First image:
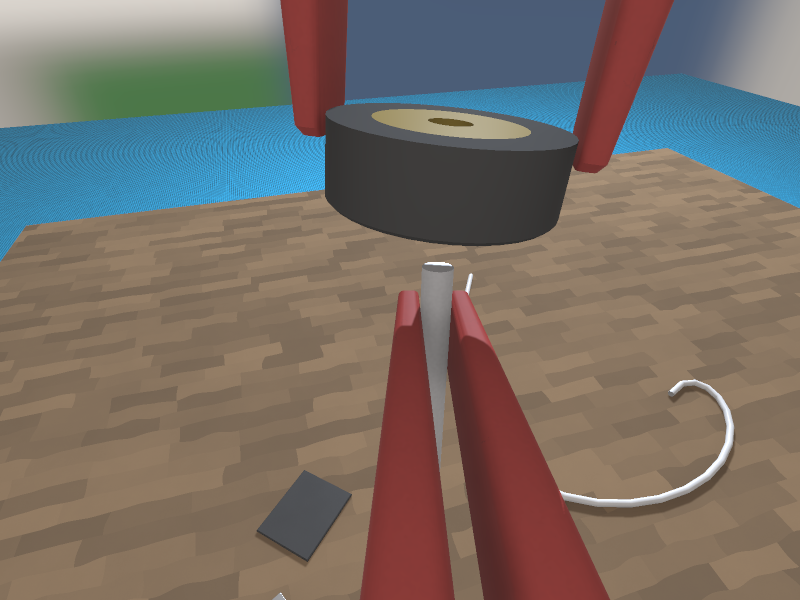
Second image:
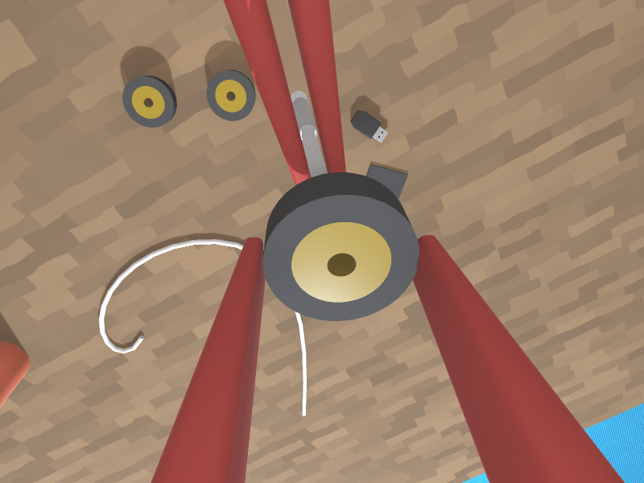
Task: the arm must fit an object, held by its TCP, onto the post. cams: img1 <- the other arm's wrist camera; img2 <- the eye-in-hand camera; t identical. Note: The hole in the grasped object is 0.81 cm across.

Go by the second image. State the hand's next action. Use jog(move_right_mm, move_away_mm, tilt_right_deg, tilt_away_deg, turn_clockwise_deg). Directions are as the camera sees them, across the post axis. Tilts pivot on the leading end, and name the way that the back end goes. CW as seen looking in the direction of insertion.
jog(-0.4, 1.2, 3, 6, 0)
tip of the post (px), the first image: (437, 266)
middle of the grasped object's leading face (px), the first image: (440, 202)
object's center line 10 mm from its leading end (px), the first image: (447, 148)
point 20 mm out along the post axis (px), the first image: (443, 164)
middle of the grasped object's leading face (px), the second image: (337, 236)
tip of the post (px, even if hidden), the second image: (329, 215)
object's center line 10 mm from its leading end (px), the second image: (340, 255)
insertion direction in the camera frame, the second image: [-0.14, -0.63, 0.76]
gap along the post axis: 13.2 mm
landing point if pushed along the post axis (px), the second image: (330, 212)
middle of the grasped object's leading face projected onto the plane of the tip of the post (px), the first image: (436, 268)
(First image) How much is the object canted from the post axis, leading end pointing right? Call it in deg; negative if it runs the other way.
-4
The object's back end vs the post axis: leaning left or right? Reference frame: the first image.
right
